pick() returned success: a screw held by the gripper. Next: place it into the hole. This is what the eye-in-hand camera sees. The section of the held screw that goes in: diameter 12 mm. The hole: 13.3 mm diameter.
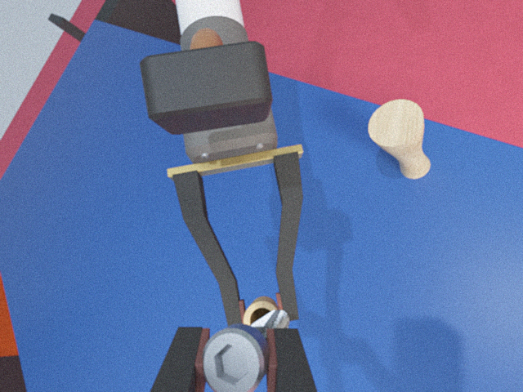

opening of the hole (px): (262, 320)
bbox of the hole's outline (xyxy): [249, 307, 274, 334]
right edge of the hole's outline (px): (274, 320)
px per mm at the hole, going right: 1.9
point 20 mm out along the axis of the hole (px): (260, 326)
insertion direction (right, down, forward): [0.03, 0.25, 0.97]
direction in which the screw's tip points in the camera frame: [0.22, 0.22, 0.95]
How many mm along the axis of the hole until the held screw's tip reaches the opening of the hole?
Unclear when looking along the axis: probably 0 to 18 mm. A look from the side would help.
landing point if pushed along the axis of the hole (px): (278, 320)
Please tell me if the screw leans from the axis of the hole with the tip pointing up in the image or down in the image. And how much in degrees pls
1° up
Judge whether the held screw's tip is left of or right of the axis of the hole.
right
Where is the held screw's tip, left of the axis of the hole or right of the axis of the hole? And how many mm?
8.6 mm right
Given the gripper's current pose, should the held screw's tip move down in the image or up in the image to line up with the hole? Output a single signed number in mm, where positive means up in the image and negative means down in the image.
-0.1
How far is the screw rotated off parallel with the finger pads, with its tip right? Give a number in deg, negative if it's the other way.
+15
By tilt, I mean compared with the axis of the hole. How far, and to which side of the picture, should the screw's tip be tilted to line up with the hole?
11° to the left
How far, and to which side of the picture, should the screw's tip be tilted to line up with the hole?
11° to the left
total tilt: 11°
